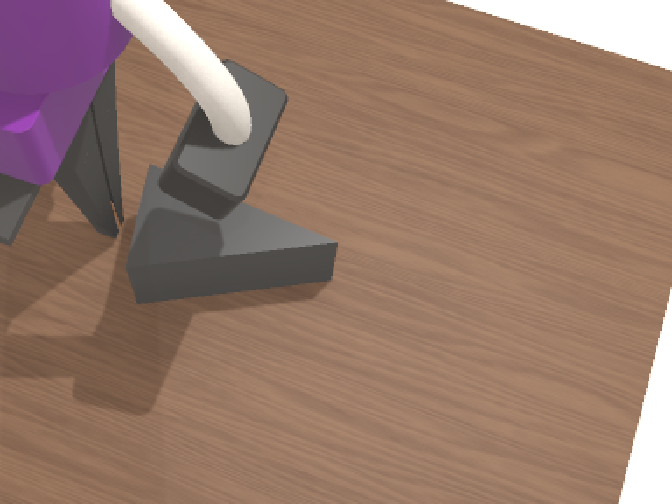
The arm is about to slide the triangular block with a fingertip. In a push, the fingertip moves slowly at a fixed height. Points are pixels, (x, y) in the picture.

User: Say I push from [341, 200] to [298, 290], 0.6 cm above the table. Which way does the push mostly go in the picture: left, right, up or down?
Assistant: down

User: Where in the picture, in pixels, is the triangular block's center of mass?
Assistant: [206, 244]

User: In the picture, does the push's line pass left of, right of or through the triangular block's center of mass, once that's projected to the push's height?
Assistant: Right of it

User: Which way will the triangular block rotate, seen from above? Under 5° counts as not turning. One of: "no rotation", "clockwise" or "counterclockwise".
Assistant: clockwise
